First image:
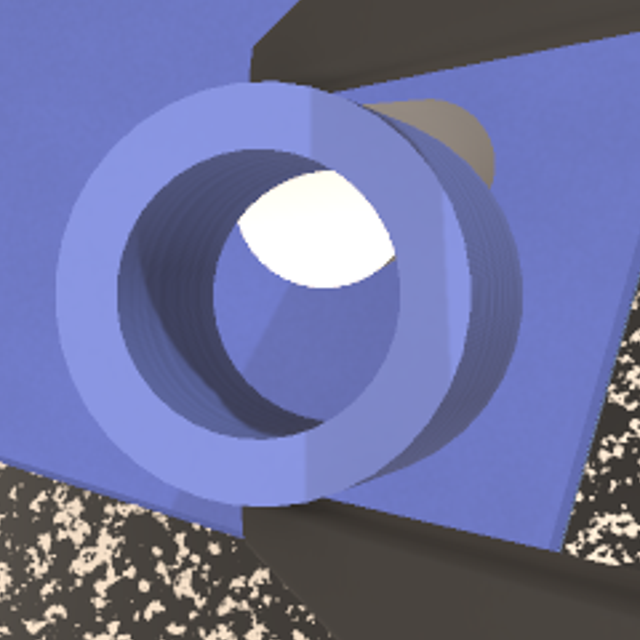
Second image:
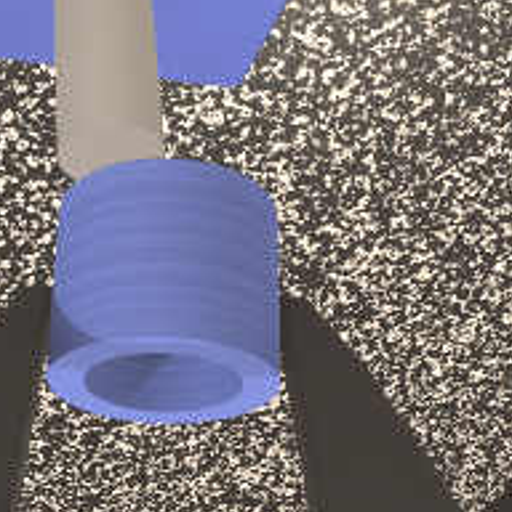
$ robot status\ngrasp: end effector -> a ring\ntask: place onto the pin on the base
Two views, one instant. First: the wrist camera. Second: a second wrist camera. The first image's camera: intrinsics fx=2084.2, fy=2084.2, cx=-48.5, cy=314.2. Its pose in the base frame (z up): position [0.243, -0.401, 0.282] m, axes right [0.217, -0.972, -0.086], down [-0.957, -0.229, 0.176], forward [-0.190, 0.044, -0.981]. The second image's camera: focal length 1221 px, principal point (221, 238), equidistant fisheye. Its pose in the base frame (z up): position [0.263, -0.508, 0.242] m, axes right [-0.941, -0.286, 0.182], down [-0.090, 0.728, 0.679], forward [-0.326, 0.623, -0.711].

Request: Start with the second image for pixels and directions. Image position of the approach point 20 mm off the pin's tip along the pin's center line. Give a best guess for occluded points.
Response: (120, 296)

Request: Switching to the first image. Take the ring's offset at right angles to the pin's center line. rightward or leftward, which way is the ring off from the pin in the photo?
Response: rightward

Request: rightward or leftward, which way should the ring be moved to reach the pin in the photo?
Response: leftward

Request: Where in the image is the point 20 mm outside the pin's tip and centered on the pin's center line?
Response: (269, 215)

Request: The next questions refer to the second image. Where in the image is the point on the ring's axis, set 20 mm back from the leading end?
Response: (163, 372)

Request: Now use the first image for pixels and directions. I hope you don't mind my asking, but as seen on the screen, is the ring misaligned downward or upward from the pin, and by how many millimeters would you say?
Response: Downward, 6.1 mm

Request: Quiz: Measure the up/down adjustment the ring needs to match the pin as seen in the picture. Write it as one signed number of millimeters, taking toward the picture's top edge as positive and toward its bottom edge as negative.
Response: +6.1 mm

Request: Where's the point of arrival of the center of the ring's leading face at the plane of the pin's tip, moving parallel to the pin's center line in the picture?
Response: (359, 281)

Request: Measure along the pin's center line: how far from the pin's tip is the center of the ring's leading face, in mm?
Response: 10.9 mm

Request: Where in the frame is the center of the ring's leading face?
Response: (335, 295)

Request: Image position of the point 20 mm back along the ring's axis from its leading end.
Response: (260, 294)

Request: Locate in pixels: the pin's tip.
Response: (323, 198)

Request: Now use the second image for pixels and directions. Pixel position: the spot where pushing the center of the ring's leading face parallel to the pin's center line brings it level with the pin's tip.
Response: (161, 140)

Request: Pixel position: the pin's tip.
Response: (111, 155)

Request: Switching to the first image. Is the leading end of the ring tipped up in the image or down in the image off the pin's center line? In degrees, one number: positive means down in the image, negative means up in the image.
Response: 5.8

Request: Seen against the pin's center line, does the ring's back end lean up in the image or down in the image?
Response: Up

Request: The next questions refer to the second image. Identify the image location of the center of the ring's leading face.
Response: (168, 214)

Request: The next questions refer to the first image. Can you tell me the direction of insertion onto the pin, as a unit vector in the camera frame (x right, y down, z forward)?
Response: [0.34, -0.11, 0.93]

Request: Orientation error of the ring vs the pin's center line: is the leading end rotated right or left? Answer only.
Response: Right

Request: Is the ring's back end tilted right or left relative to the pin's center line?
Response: Left
